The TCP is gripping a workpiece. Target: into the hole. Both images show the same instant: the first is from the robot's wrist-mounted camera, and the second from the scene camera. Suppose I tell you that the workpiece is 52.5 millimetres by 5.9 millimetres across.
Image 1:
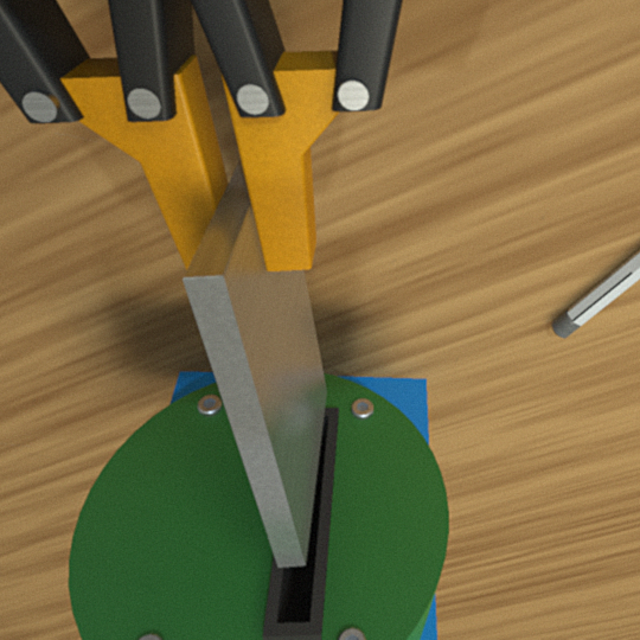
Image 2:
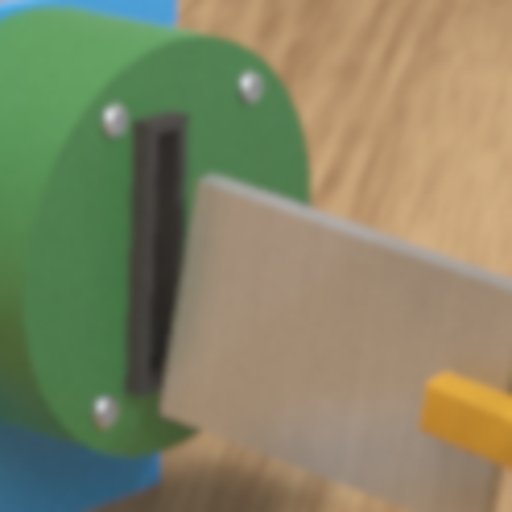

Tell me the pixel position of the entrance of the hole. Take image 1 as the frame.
[305, 506]
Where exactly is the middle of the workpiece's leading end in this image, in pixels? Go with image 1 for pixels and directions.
[306, 468]
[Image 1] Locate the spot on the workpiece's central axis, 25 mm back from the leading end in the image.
[289, 399]
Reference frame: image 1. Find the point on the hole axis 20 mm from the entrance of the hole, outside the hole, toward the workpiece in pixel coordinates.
[303, 465]
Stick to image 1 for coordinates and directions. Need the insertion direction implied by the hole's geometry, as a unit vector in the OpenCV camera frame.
[-0.14, 0.71, 0.69]
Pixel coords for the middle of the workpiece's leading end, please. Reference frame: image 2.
[185, 293]
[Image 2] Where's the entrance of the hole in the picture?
[164, 255]
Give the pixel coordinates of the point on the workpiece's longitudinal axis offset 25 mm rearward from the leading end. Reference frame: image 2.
[286, 330]
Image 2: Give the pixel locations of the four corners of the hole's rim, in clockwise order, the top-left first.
[157, 133], [180, 127], [171, 374], [148, 383]
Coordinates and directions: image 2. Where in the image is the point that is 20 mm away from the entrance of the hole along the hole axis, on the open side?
[237, 273]
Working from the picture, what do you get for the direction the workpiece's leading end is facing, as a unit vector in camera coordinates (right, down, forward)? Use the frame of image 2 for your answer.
[-0.90, -0.25, 0.37]
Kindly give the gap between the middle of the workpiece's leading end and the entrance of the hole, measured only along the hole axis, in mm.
5.7
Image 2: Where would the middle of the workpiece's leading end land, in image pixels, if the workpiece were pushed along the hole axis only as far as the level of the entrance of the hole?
[165, 288]
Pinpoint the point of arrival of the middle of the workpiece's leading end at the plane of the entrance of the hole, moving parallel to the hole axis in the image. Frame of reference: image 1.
[306, 479]
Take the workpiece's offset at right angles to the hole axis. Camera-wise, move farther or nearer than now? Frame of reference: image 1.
Nearer
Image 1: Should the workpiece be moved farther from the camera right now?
No
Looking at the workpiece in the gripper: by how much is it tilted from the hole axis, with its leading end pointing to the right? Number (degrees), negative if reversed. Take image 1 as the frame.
7
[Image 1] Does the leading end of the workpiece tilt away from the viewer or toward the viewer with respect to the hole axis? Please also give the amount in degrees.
10° toward
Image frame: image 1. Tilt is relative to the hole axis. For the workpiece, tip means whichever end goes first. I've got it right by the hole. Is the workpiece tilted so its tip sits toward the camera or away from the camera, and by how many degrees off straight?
Tip toward the camera, 10°
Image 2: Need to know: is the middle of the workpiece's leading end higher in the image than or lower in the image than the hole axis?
lower
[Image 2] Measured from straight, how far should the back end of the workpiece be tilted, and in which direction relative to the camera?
11°, toward the camera
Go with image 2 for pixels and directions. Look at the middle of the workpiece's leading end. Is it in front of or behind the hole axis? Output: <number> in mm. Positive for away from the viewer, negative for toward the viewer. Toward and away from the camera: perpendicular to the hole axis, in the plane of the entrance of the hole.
3.2
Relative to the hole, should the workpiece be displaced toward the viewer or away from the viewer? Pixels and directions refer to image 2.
Toward the viewer
